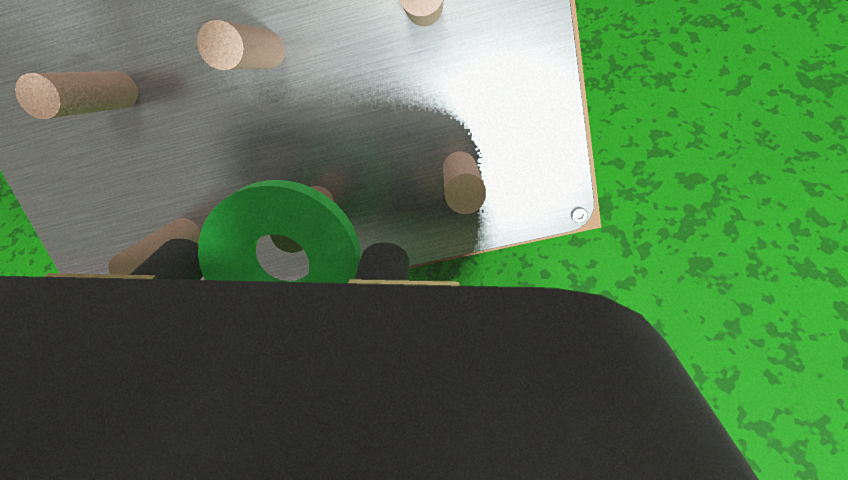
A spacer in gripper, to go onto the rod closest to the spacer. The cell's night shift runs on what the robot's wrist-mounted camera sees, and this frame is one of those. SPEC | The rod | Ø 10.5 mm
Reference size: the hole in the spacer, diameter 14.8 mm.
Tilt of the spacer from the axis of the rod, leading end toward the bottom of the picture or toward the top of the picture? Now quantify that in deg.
0°

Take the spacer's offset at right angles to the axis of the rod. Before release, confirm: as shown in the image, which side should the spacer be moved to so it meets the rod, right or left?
Left

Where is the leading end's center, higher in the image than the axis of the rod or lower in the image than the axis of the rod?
lower

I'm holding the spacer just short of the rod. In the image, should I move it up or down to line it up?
up
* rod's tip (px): (289, 234)
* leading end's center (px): (285, 254)
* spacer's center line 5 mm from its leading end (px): (279, 262)
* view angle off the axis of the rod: 27°
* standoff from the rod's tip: 7.0 mm
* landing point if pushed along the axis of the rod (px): (293, 243)
